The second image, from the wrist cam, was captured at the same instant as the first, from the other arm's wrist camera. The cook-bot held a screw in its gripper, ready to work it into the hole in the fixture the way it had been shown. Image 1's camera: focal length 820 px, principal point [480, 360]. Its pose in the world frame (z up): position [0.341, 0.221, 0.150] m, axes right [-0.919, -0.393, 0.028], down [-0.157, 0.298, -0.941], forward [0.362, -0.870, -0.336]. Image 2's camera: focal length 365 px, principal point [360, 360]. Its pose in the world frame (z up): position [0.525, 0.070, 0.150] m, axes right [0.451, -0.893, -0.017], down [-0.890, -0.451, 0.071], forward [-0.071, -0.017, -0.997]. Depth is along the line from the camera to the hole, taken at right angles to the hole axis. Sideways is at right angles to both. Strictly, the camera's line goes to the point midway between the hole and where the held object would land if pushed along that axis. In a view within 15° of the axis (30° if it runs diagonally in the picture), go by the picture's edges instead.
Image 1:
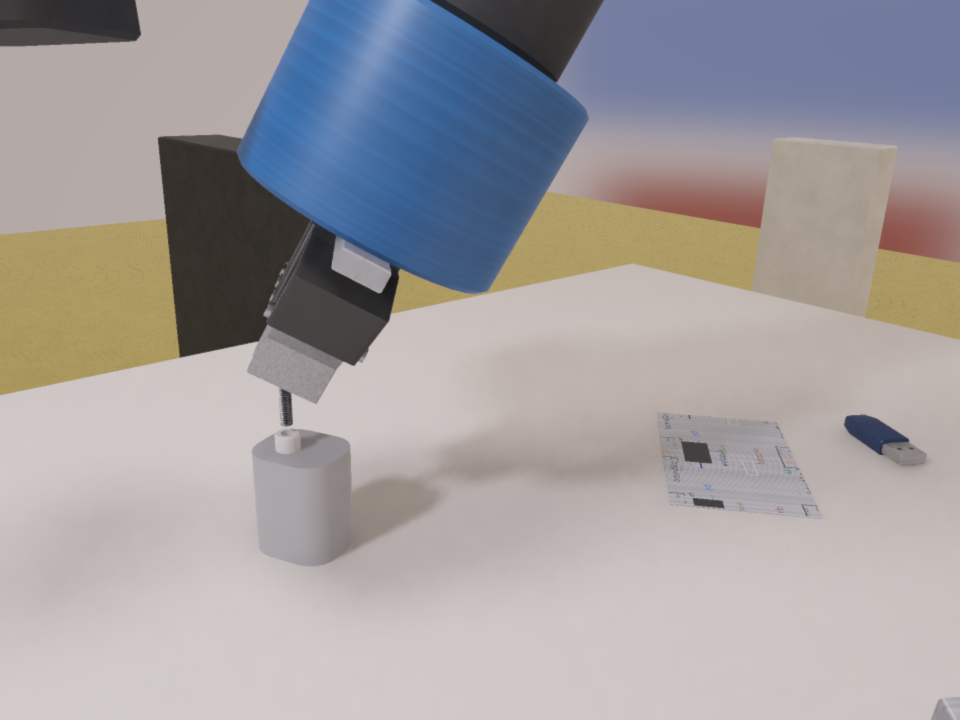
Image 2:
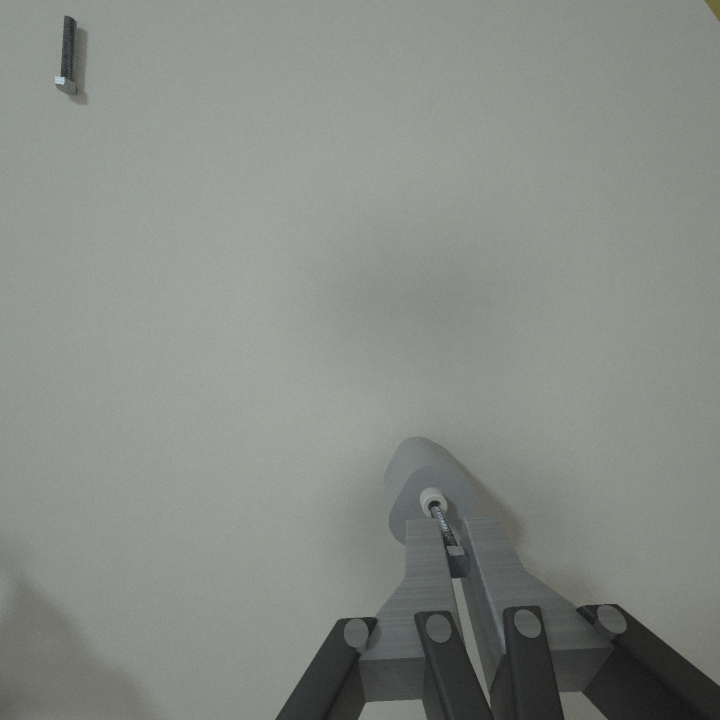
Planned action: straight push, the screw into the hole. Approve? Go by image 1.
Yes. It's lined up and straight, so push it straight in.

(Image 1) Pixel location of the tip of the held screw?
[286, 424]

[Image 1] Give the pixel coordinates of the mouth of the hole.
[287, 432]

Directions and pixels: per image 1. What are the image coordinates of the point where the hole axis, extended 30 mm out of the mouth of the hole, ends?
[282, 342]

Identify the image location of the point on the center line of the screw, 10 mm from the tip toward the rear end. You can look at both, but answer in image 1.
[285, 394]

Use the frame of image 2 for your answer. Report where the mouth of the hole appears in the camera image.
[435, 507]

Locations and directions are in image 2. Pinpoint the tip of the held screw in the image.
[436, 511]

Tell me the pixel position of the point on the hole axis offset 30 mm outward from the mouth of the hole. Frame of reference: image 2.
[459, 569]

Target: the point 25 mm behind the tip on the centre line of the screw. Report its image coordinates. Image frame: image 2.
[456, 563]

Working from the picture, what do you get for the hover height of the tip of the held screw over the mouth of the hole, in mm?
3 mm

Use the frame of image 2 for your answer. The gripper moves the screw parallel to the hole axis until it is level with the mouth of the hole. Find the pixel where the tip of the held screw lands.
[434, 507]

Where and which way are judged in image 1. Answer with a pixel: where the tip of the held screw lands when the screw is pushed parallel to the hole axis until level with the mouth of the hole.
[287, 433]
